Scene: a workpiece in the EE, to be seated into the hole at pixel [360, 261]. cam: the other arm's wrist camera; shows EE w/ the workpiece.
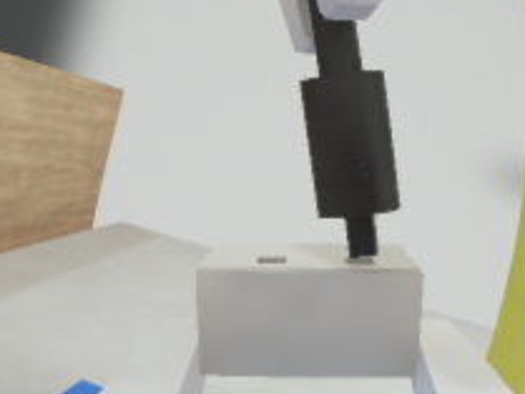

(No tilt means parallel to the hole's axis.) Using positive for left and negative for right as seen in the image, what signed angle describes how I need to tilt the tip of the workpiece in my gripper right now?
8°
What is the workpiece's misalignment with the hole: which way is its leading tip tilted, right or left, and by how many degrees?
Right, 8 degrees
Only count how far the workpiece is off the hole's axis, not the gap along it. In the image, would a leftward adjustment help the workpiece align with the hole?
Yes
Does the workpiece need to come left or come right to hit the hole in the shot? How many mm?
Left, 0.7 mm
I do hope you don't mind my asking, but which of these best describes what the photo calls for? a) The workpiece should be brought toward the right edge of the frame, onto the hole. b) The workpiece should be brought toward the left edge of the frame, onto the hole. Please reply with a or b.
b
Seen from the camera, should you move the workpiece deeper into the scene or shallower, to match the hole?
Deeper
